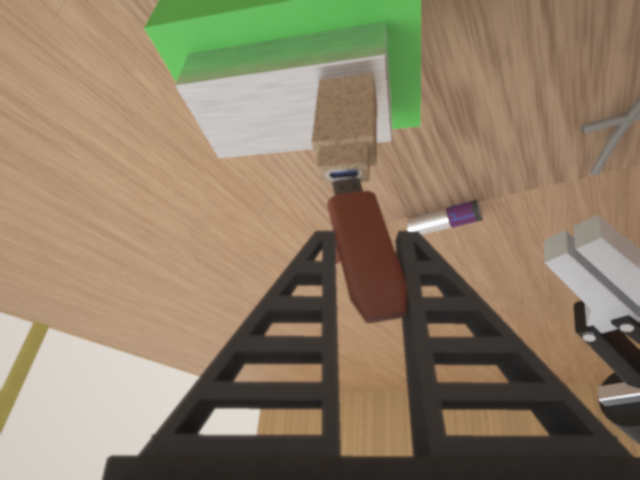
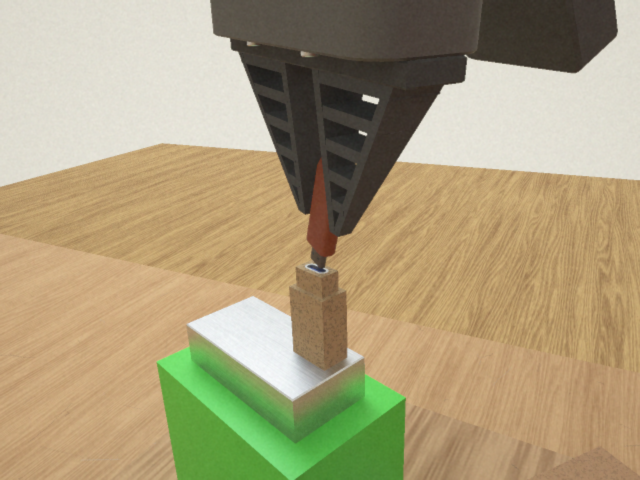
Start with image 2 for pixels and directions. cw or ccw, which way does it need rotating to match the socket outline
ccw

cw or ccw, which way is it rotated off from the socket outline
cw

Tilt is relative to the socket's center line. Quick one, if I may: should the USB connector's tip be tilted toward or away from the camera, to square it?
Toward

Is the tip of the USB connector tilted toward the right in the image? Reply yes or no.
no

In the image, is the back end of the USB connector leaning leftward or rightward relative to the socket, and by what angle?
Rightward, 10°
